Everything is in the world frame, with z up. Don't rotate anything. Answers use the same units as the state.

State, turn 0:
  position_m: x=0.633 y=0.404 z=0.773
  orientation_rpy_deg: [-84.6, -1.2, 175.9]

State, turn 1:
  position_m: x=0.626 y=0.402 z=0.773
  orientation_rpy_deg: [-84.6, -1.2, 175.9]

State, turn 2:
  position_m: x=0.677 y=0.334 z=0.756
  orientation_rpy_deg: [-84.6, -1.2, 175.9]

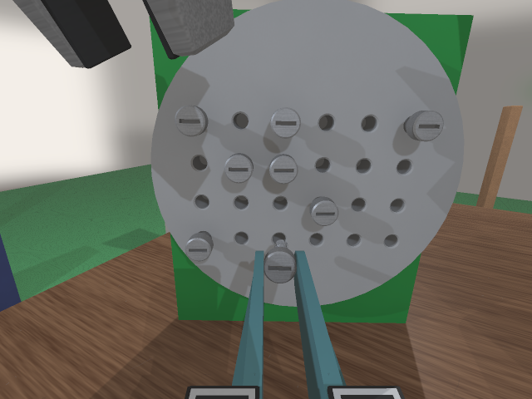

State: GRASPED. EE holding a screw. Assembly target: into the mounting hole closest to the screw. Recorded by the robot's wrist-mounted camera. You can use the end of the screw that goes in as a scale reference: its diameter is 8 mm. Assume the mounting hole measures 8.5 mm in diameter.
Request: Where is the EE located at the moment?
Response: x=0.677 y=0.334 z=0.756

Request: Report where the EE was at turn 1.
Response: x=0.626 y=0.402 z=0.773

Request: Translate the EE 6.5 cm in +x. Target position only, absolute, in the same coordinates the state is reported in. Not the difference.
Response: x=0.742 y=0.334 z=0.756

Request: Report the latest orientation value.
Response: [-84.6, -1.2, 175.9]
